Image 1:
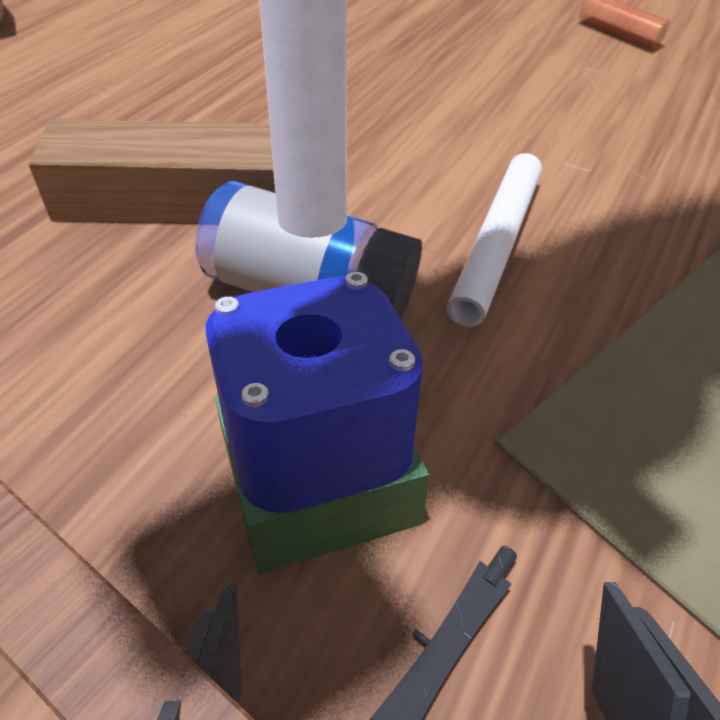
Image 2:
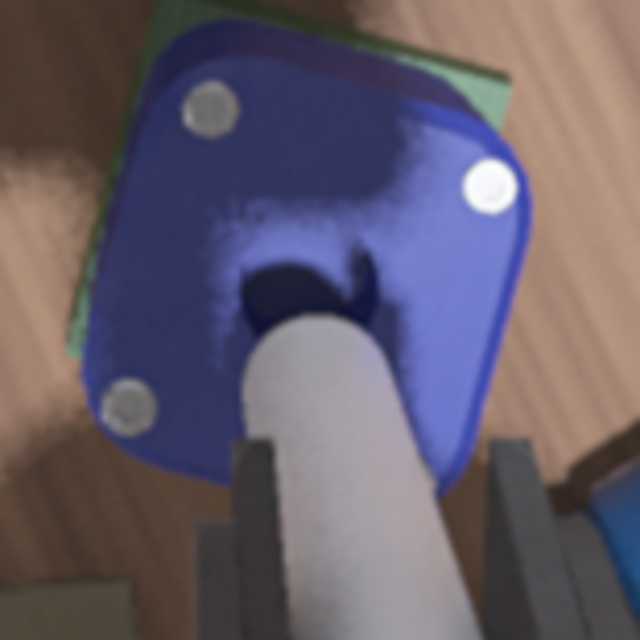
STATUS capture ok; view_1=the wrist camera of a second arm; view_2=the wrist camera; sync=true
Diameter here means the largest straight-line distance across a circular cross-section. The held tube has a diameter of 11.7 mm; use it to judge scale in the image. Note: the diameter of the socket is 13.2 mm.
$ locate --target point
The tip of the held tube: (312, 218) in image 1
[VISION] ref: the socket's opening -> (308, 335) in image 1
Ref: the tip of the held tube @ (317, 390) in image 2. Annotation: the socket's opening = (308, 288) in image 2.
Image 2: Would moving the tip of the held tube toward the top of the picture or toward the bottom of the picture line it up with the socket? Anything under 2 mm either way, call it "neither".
neither
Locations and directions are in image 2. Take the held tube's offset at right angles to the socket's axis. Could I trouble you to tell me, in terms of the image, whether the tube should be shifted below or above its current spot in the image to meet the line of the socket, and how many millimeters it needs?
Above, 1 mm
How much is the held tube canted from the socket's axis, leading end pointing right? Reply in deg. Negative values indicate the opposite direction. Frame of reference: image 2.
0
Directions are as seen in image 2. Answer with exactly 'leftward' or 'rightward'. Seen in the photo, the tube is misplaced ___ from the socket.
leftward
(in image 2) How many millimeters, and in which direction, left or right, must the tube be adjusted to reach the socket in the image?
1 mm, right
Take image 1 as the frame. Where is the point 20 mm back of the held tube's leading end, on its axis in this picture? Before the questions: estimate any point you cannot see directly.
(307, 100)
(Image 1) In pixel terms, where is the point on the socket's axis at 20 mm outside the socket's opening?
(303, 250)
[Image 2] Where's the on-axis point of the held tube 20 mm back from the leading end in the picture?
(337, 476)
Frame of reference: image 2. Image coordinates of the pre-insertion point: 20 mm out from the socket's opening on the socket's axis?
(325, 350)
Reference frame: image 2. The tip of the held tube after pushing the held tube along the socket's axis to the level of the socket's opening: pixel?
(296, 303)
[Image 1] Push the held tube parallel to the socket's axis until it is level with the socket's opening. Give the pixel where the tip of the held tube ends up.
(317, 335)
